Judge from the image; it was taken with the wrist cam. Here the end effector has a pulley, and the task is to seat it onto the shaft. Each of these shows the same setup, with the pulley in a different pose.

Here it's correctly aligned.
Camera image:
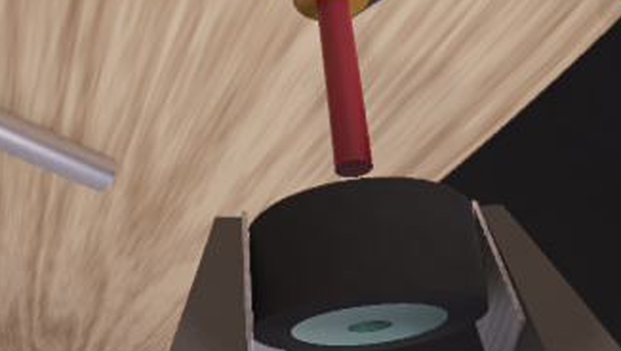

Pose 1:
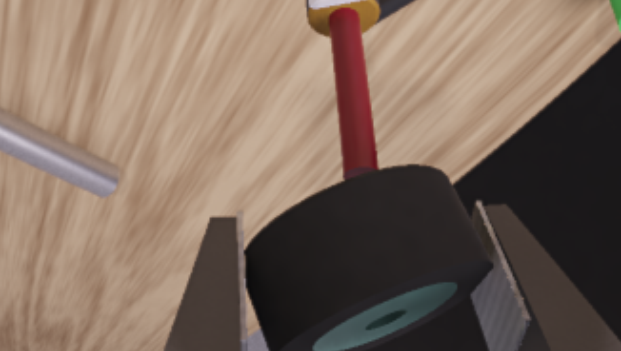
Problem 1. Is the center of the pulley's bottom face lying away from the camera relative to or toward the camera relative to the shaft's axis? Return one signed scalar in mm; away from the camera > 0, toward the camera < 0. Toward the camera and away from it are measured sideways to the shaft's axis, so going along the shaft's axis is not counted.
-8.0

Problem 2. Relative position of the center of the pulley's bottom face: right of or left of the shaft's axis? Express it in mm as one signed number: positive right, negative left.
-3.1

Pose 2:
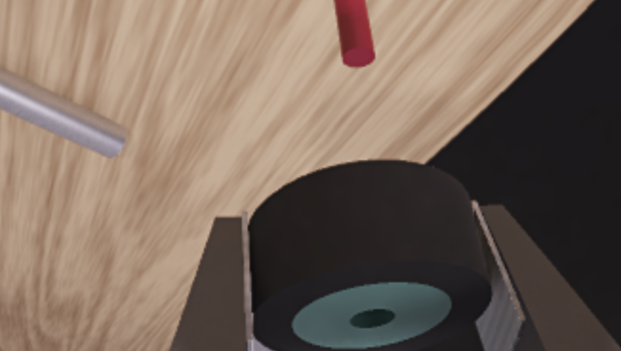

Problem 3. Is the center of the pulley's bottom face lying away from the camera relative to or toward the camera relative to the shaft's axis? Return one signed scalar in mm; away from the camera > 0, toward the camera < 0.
-3.6

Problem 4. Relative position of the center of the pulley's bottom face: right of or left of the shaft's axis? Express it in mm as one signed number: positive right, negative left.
-3.2

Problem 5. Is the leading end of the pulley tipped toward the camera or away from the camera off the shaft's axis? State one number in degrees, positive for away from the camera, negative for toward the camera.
8

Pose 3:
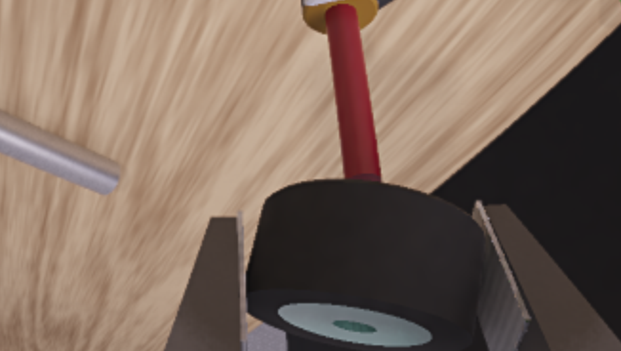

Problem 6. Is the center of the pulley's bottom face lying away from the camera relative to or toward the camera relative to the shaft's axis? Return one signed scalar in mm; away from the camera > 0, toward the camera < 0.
-3.0

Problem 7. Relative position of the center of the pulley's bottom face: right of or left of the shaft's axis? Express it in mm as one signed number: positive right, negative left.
0.8

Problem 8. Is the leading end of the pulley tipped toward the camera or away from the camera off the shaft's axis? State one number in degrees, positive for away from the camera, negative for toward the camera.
0

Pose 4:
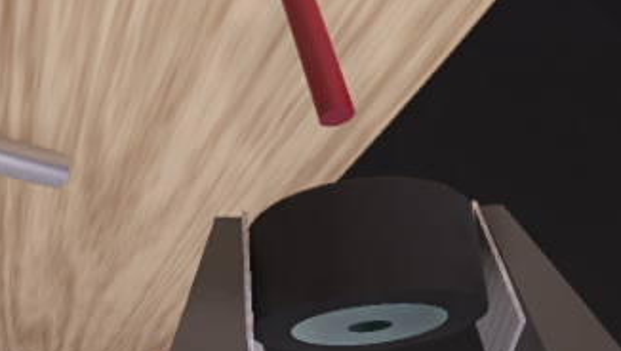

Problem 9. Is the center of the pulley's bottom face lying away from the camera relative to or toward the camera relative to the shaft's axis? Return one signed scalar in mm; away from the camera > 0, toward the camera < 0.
-0.5

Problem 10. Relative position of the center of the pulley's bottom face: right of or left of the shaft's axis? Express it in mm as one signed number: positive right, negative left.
-1.5

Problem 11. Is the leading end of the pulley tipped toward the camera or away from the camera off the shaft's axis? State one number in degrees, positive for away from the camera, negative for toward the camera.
5

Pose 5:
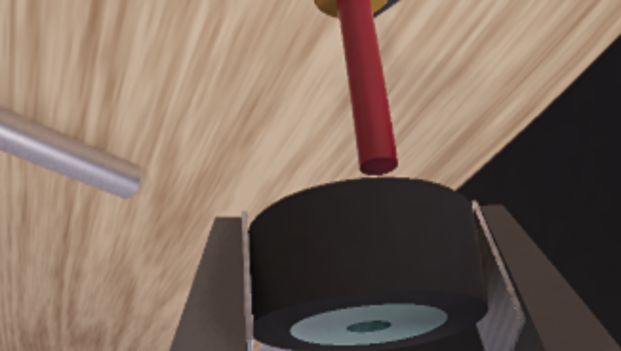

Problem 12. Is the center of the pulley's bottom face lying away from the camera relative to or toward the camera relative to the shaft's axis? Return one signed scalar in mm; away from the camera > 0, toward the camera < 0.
1.6

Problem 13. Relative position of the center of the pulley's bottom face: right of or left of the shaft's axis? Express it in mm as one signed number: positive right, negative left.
-3.6

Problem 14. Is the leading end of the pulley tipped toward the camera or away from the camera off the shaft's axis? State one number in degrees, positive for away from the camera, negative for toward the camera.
0

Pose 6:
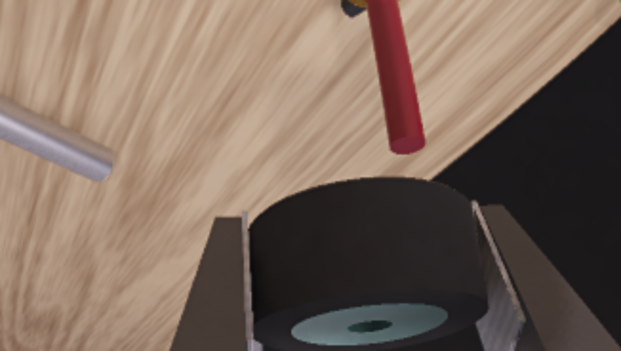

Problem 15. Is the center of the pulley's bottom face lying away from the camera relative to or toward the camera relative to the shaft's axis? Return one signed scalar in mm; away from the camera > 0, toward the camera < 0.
-3.9

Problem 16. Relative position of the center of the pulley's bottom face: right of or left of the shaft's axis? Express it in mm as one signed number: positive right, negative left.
-8.6

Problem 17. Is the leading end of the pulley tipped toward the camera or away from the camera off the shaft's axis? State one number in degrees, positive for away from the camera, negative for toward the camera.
0

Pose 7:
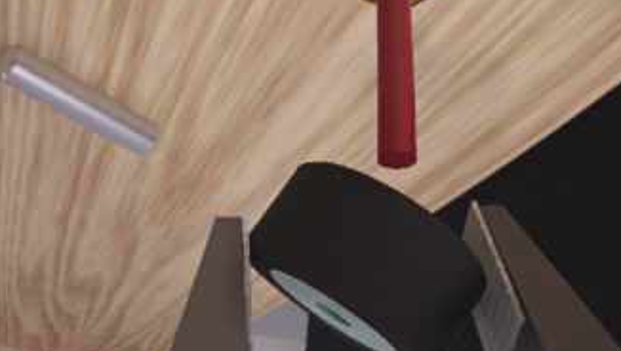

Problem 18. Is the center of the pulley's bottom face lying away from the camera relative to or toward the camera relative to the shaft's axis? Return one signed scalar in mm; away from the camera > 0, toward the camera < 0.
3.8

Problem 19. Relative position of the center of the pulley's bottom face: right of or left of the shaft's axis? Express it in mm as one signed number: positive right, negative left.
-0.6

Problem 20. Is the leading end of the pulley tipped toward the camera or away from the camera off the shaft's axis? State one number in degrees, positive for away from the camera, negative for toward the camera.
-2
